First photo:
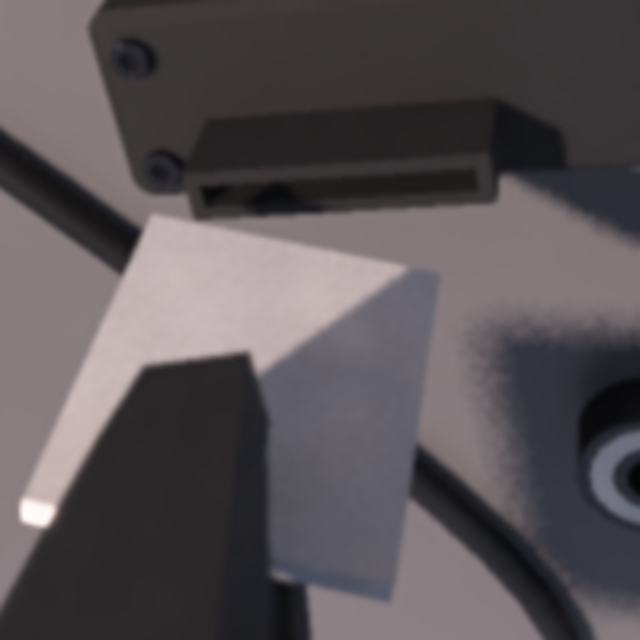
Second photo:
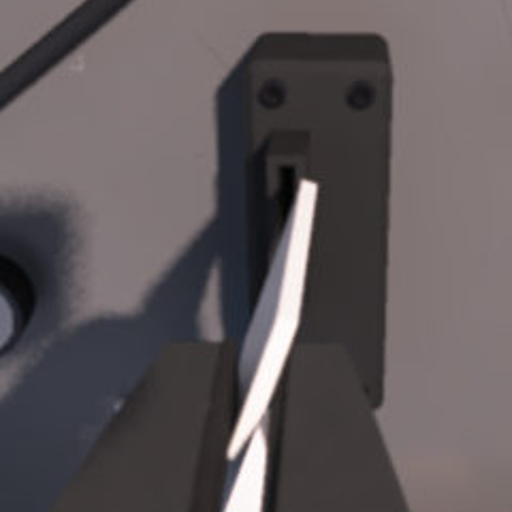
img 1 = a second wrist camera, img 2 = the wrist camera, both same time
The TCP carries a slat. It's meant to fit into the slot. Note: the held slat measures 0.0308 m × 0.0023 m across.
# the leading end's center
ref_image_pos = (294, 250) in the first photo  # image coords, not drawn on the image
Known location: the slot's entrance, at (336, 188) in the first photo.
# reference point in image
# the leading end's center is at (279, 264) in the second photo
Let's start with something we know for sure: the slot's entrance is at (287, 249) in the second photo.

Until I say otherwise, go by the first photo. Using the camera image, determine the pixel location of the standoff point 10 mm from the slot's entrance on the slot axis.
(320, 243)
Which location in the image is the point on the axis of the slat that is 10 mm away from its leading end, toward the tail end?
(275, 314)
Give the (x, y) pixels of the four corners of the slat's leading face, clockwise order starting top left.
(152, 213), (440, 272), (437, 288), (151, 229)
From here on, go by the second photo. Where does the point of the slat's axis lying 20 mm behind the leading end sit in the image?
(265, 336)
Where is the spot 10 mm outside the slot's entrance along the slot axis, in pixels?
(283, 279)
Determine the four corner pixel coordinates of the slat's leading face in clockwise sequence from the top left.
(302, 179), (316, 184), (258, 344), (245, 340)
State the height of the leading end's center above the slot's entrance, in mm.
10
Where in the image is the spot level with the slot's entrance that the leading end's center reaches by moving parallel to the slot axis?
(284, 234)
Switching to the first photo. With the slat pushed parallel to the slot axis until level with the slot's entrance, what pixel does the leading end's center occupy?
(312, 193)
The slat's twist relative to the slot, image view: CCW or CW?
CW
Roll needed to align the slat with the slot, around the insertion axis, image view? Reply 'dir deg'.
ccw 18
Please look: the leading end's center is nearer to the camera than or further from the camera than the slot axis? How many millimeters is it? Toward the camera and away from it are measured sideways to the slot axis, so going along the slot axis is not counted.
2 mm further
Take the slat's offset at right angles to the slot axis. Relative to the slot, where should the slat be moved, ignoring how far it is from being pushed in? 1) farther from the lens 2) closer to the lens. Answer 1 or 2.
2
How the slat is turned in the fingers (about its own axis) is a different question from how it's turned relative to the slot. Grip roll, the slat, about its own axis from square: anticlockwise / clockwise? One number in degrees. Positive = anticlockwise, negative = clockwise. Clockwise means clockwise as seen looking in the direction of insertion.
-18
